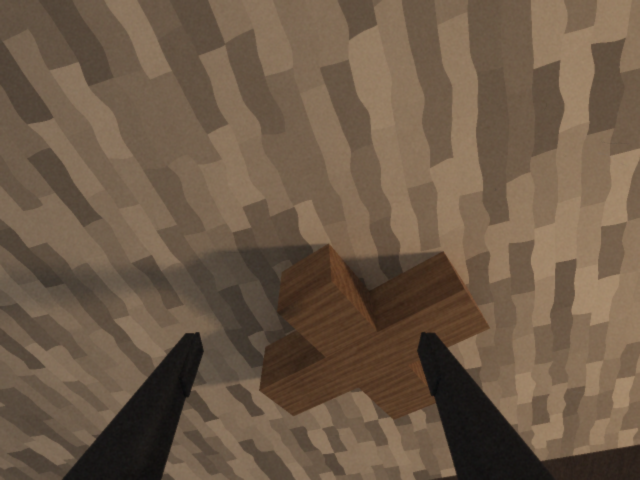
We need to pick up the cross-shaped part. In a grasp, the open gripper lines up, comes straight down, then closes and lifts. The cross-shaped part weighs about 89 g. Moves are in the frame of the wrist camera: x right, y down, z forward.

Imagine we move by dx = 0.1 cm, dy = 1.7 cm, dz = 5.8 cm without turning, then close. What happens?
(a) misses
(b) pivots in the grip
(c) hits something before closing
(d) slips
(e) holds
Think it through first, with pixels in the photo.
Open fingertips: [241, 342] and [389, 341]
Their height above the table: 1.1 cm
Way in: a finger hits the cross-shaped part at [396, 370].
Answer: c
